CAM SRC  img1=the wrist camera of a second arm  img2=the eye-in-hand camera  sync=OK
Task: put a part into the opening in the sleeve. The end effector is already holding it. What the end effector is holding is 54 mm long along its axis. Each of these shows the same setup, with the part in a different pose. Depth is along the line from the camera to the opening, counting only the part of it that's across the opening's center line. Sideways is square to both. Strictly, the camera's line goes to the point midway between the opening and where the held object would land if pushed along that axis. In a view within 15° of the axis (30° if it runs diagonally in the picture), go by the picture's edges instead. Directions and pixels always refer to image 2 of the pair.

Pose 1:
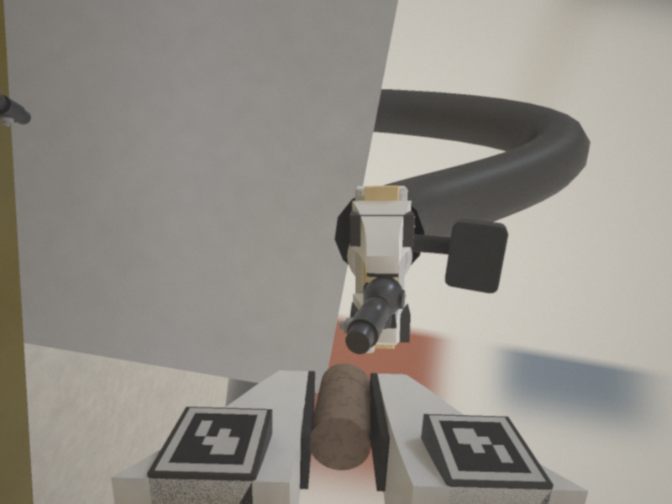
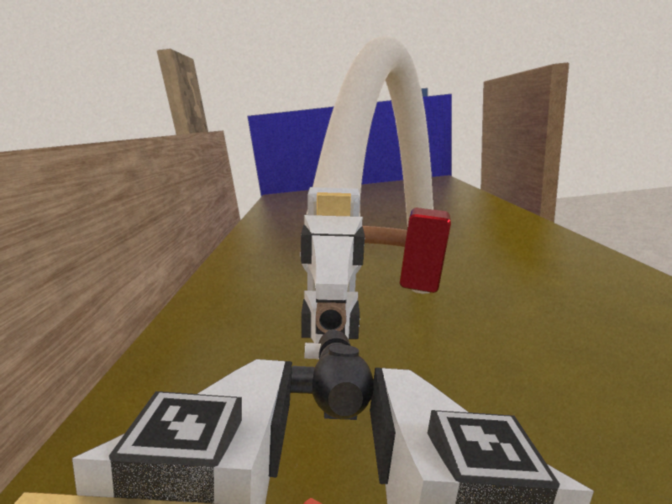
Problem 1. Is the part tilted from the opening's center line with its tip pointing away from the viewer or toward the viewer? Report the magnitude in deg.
Away, 14°
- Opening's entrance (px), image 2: (330, 320)

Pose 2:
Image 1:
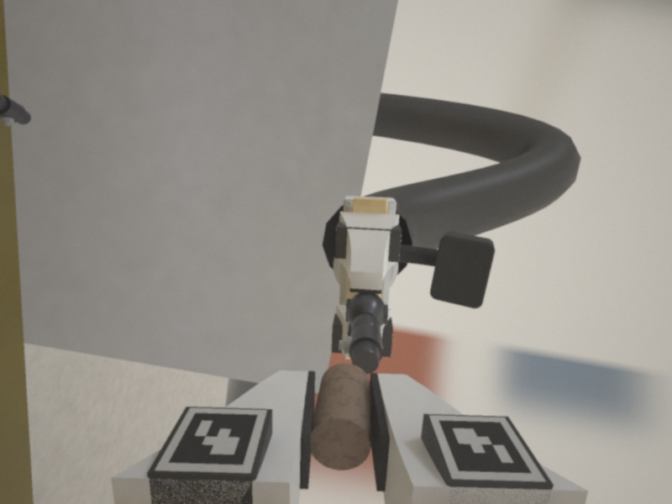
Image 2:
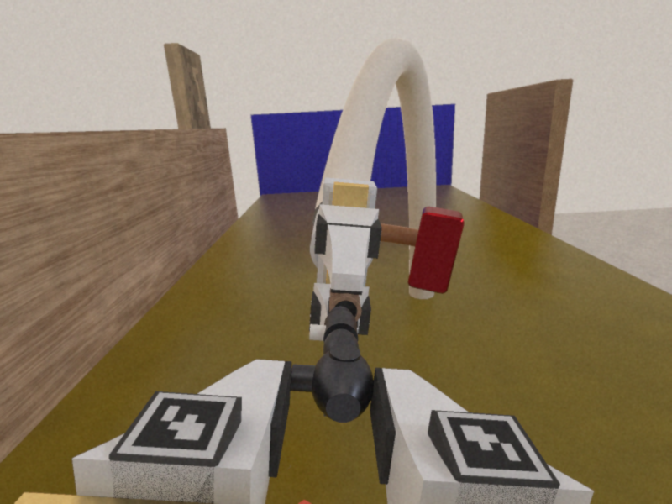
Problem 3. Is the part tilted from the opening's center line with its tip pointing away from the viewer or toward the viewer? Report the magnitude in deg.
0°
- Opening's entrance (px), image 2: (345, 311)

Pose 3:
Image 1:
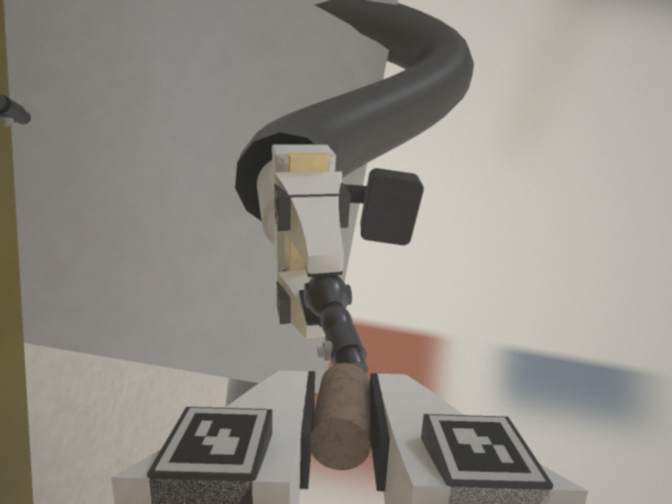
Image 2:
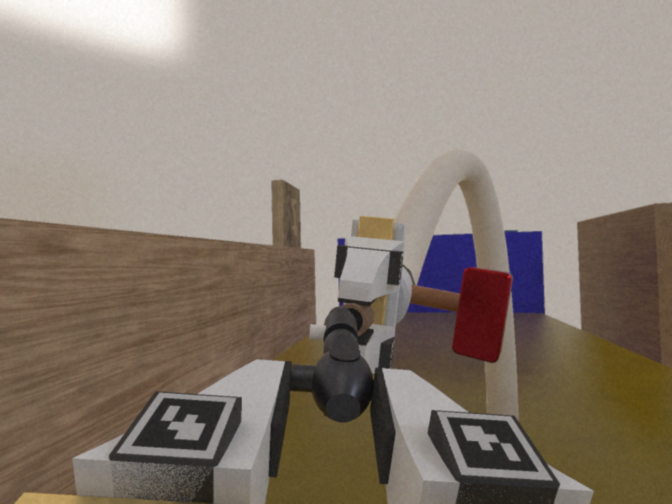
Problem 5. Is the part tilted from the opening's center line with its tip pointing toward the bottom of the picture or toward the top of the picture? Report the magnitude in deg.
Up, 20°
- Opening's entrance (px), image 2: (350, 320)

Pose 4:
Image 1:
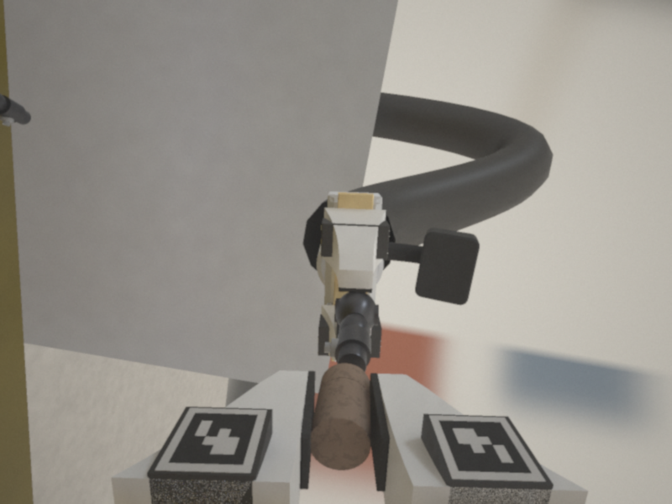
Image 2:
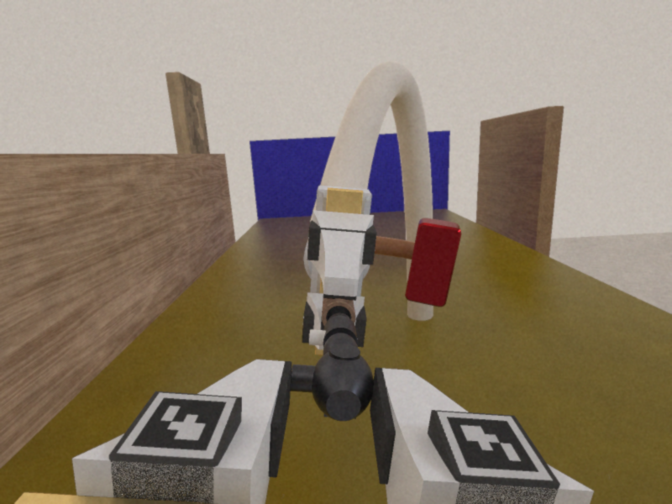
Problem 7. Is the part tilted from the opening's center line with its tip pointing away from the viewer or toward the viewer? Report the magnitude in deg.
0°
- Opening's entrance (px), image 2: (338, 317)

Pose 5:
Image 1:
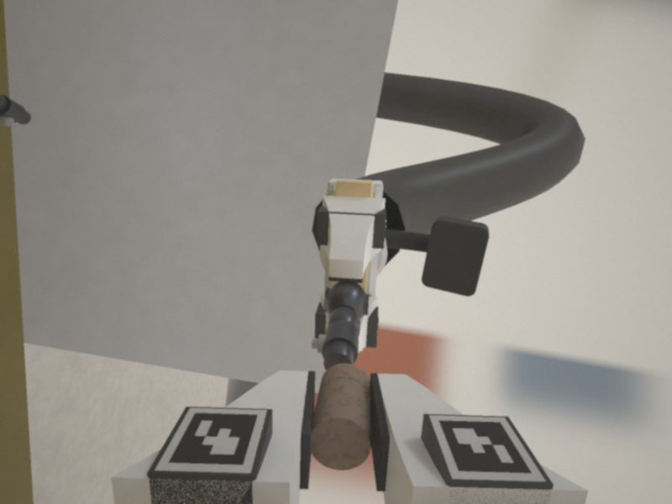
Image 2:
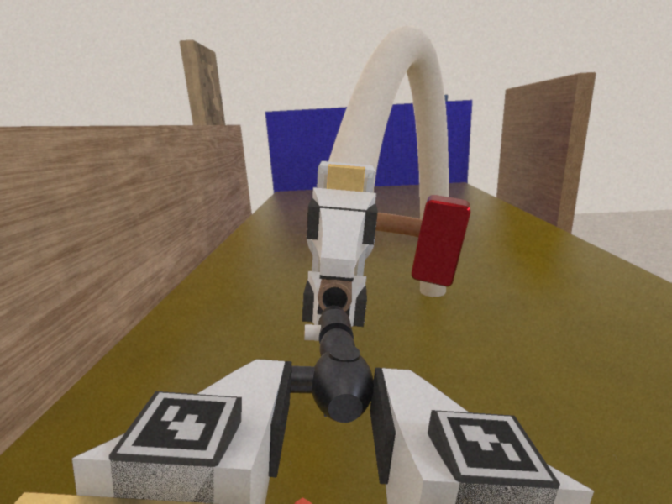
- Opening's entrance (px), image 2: (334, 299)

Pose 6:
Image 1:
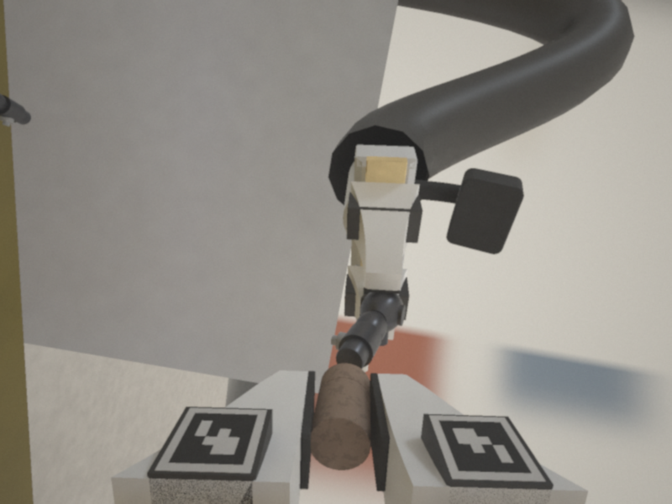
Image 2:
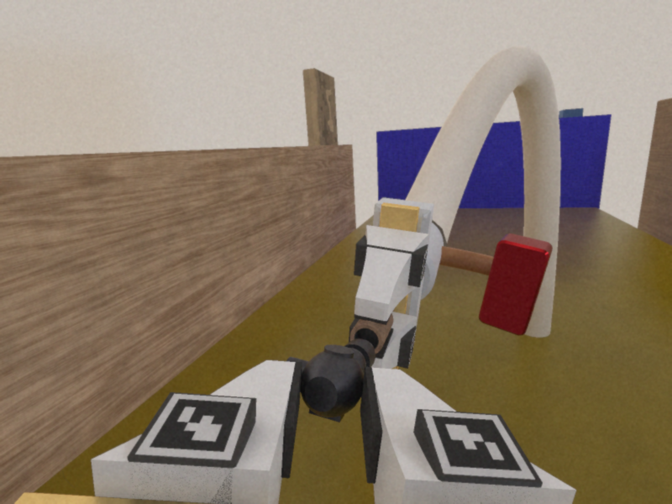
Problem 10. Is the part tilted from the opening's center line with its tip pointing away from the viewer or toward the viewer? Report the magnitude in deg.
Away, 15°
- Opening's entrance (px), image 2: (366, 339)
